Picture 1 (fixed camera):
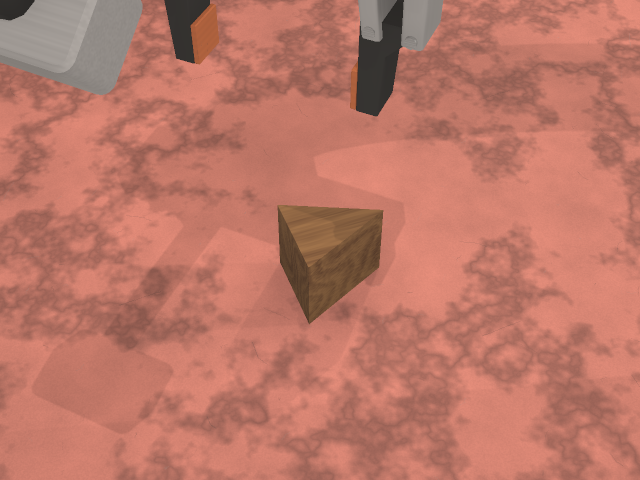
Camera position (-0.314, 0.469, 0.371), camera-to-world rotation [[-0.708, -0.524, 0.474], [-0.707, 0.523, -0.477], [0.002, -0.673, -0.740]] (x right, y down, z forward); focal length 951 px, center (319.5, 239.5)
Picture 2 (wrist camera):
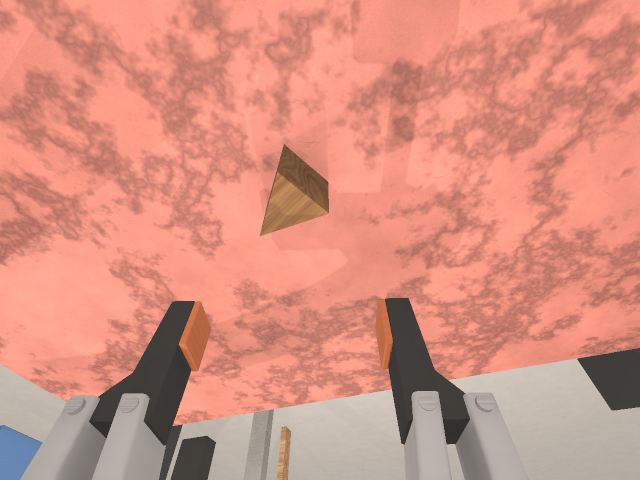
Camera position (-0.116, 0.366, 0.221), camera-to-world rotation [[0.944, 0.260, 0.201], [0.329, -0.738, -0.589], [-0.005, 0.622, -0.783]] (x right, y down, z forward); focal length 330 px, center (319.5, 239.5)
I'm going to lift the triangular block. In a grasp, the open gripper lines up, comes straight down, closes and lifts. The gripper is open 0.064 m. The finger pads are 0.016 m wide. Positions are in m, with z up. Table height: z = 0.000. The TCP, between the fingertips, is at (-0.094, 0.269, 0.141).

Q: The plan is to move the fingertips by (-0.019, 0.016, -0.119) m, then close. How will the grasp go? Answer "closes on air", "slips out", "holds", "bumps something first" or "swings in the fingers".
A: closes on air
